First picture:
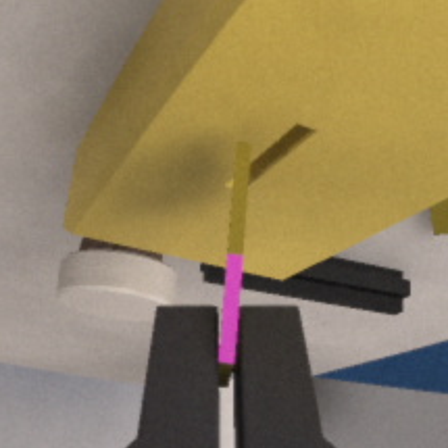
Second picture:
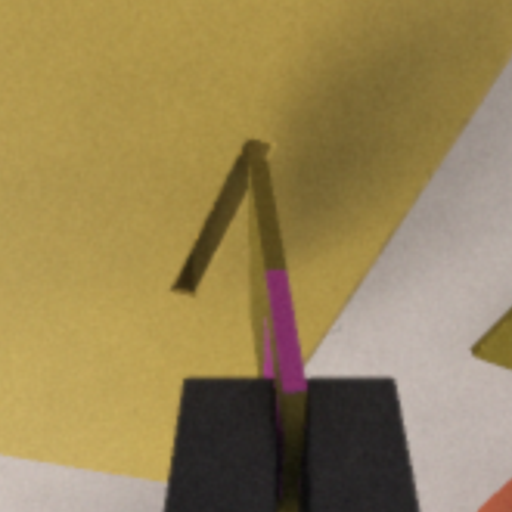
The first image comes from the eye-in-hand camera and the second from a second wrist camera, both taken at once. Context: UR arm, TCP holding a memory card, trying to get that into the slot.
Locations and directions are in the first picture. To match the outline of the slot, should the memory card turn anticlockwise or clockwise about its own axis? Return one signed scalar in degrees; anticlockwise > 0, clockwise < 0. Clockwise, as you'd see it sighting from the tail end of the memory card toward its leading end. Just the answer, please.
-23
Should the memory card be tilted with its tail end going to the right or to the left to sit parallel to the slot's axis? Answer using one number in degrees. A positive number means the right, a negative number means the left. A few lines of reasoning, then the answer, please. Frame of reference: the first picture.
Leading end at [240, 177]
30 mm back along its center line: [224, 363]
If it were straight, that would be at [225, 363]
The difference has a component of 0.6 px to the left
At about 6.84 px/mm, that's 0.6 / 6.84 = 0.1 mm
Its tail end leans asin(0.1 / 30) = 0° that way
=> 0
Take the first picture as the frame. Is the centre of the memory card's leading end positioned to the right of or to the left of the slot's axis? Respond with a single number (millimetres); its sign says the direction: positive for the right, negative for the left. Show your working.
Leading end at [240, 177], slot at [266, 160]
Gap along the axis ≈ 3.5 mm
Pushed straight in, it lands at [241, 158]
Its miss has a component of 25.4 px to the left
Scale that way ≈ 6.17 px/mm
Offset = 25.4 / 6.17 = 4.1 mm
=> -4.1
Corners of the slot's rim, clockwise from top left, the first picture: [227, 185], [297, 125], [314, 131], [241, 189]
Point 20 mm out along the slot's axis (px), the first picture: [259, 277]
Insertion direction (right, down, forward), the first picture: [0.09, -0.95, 0.31]
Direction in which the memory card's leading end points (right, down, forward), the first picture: [0.09, -0.95, 0.30]
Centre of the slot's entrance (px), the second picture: [220, 222]
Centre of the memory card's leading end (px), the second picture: [257, 240]
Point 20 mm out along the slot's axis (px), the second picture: [233, 350]
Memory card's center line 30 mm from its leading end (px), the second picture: [289, 452]
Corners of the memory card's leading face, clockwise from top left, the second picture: [247, 159], [267, 157], [266, 310], [249, 312]
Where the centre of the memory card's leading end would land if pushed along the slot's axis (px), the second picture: [254, 220]
